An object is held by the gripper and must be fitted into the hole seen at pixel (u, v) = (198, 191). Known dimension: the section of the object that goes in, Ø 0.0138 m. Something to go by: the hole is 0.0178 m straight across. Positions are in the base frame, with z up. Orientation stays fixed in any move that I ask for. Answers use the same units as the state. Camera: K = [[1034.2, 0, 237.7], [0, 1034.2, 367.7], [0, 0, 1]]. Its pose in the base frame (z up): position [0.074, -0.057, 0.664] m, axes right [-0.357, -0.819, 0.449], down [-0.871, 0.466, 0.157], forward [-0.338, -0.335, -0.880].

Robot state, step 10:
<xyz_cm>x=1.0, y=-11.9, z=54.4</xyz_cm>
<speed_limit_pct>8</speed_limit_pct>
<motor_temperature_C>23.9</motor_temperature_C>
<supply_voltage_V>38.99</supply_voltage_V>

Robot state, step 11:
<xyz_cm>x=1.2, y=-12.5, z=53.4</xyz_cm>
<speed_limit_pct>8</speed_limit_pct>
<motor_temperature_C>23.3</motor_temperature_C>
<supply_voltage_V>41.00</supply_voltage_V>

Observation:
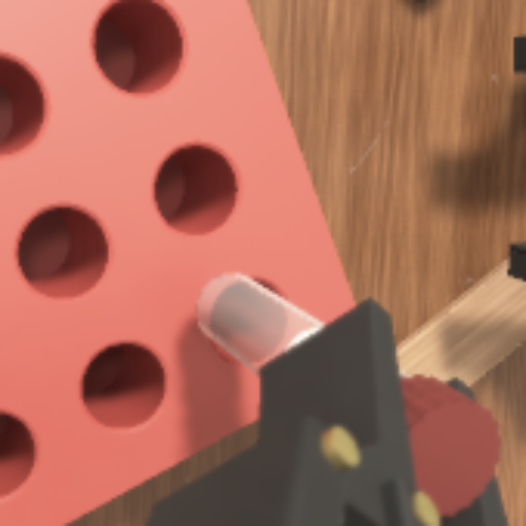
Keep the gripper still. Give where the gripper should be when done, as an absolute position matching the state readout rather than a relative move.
x=1.2, y=-12.5, z=53.4
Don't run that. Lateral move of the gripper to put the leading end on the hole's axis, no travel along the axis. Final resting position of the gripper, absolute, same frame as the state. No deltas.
x=3.2, y=-13.2, z=53.5
